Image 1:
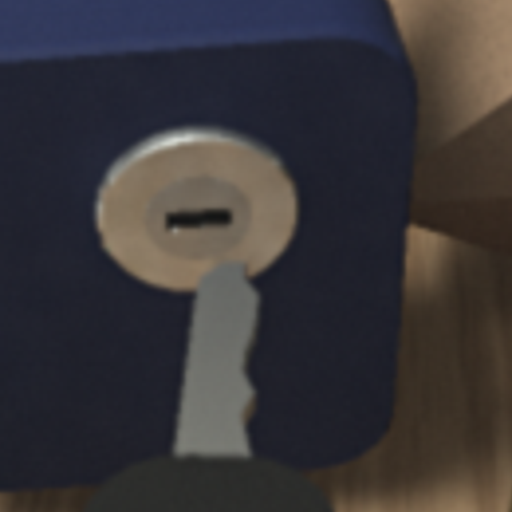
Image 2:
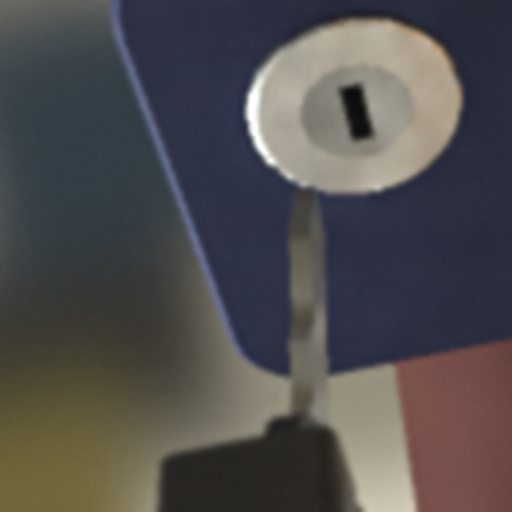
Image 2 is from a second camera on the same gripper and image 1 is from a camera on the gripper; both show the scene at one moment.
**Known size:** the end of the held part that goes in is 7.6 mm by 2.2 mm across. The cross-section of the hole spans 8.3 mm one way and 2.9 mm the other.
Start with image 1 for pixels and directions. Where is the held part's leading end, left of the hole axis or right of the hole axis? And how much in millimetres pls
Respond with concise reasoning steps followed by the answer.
Leading end at (235, 269), hole at (198, 218)
Gap along the axis ≈ 17.2 mm
Pushed straight in, it lands at (222, 174)
Its miss has a component of 29.3 px right
Scale that way ≈ 8.09 px/mm
Offset = 29.3 / 8.09 = 3.6 mm
Final answer: Right, 3.6 mm
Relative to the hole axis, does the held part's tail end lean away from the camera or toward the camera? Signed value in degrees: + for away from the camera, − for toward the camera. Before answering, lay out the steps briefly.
If it were straight, the held part would be seen about 43° from end-on
It's seen about 37° from end-on
Its tail end leans 43 - 37 = 6° toward the camera, so its leading end points away from the camera
Final answer: -6
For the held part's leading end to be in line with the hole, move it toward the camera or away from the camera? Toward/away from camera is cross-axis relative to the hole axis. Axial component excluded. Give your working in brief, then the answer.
Image 1: leading end at (235, 269), hole at (198, 218)
Image 2: leading end at (305, 195), hole at (356, 112)
Let g be the gap along the axis, d the offset away from image 1's camera, and s the offset to the right in image 1
s ≈ 3.6 mm
In image 1 it looks 6.1 mm out along the axis: 0.65 g + 0.76 d - 0.01 s = 6.1
In image 2 it looks -7.0 mm across the axis (right is positive): 0.99 d - 0.12 s = -7.0
Solving: g = 17.2 mm, d = -6.6 mm
Final answer: Away
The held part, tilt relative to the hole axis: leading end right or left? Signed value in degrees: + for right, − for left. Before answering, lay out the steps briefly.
Leading end at (235, 269)
30 mm back along its center line: (215, 464)
If it were straight, that would be at (264, 484)
The difference has a component of 45.8 px left
At about 10.71 px/mm, that's 45.8 / 10.71 = 4.3 mm
Its tail end leans asin(4.3 / 30) = 8° that way, so its leading end points right
Final answer: 8
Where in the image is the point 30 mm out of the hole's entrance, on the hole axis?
(217, 398)
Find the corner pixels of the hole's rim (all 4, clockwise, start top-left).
(164, 212), (231, 207), (231, 225), (166, 230)
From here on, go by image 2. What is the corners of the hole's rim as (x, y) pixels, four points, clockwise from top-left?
(337, 87), (362, 81), (375, 136), (351, 142)
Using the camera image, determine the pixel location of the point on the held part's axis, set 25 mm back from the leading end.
(308, 391)
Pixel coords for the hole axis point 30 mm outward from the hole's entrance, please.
(386, 283)
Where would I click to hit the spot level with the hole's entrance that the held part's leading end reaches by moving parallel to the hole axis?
(295, 103)
